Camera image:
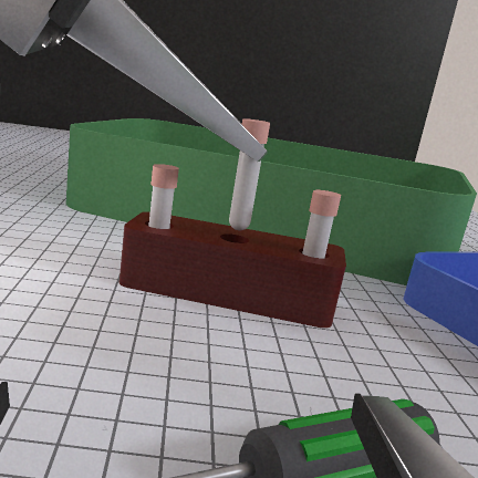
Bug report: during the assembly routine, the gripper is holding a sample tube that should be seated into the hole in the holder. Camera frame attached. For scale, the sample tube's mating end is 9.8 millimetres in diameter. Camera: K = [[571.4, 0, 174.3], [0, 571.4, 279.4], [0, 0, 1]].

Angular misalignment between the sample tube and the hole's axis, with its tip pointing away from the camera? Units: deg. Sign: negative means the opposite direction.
0

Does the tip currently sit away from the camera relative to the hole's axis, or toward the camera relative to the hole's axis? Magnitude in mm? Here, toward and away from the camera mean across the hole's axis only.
1 mm away

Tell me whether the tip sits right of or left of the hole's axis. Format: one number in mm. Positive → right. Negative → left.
1

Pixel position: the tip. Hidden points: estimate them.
(238, 229)

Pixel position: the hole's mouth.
(234, 238)

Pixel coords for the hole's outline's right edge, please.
(249, 240)

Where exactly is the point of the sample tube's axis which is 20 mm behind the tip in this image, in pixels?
(245, 186)

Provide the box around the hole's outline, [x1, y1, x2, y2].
[220, 234, 249, 243]

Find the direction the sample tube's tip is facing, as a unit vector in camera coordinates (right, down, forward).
[-0.12, 0.93, 0.35]

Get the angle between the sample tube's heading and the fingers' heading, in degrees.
58

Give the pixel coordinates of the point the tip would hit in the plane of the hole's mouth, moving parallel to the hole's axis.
(236, 238)
